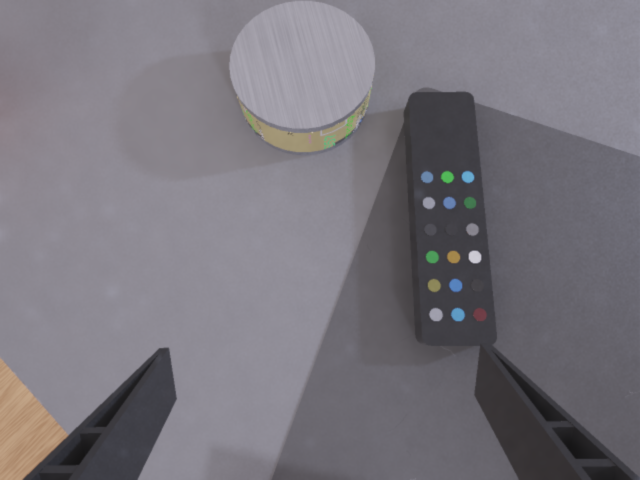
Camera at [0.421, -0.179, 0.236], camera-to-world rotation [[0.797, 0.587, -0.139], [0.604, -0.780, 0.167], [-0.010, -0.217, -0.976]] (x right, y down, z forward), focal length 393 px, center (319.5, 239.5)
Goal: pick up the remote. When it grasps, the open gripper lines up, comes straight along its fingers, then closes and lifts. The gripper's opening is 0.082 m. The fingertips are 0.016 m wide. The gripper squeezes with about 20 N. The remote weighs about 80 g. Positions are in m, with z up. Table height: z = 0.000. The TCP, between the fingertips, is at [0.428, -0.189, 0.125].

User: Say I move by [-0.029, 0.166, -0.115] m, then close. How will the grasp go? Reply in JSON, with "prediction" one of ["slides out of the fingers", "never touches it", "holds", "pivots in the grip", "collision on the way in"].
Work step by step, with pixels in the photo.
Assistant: Open fingertips: [381, 106] and [510, 103]
Their height above the table: 0.010 m
Way in: clear.
The fingers overlap it by 0.012 m from their tips.
Width at the pads: 0.040 m
Once gripped, the pads press on it head-on.
Weight: about 80 g
Center of mass: [445, 213]
The pads can hold that.
Answer: {"prediction": "holds"}

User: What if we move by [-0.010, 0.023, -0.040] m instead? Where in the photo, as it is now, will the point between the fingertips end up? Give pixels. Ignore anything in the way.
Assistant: [340, 293]

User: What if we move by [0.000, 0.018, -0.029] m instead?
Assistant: [354, 320]
